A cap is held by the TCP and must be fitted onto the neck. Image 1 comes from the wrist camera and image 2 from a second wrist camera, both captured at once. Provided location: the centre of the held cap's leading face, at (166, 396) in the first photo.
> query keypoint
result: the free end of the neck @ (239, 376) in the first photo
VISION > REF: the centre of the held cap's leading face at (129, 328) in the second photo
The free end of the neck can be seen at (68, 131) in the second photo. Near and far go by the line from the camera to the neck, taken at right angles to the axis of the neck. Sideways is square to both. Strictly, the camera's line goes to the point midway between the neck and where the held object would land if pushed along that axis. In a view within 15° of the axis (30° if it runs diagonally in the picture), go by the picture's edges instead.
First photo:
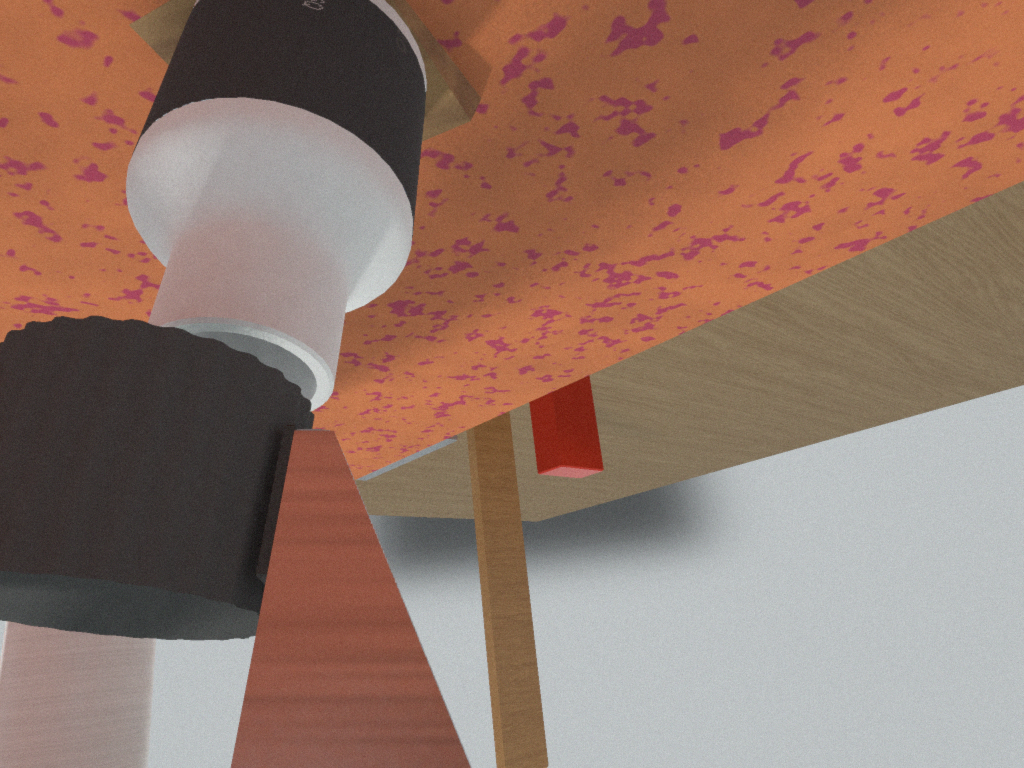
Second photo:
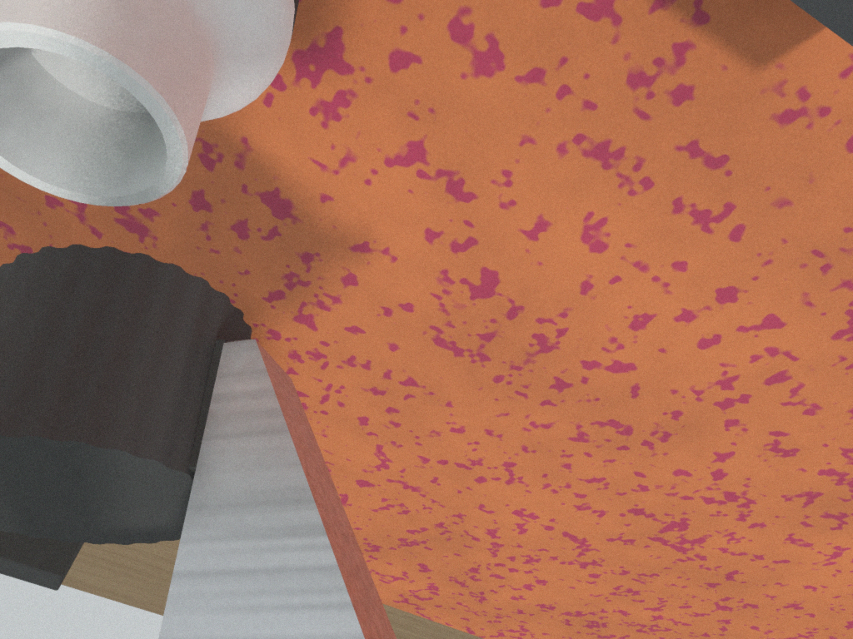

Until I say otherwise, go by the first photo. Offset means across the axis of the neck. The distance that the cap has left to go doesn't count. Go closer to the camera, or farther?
Farther.

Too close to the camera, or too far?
Too close.

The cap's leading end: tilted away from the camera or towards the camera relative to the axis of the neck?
Towards

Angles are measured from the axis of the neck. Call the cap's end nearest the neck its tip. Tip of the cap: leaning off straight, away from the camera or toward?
Toward

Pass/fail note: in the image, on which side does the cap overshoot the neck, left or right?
Left

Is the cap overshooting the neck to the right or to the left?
left
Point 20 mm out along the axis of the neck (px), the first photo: (211, 490)
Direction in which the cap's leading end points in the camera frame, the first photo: [0.04, -0.88, 0.47]
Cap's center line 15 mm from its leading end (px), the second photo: (98, 419)
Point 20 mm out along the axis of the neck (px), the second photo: (14, 249)
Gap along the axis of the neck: 17.2 mm
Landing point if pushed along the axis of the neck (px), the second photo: (156, 238)
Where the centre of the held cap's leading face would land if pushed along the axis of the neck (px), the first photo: (198, 287)

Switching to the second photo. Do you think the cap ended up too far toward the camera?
No
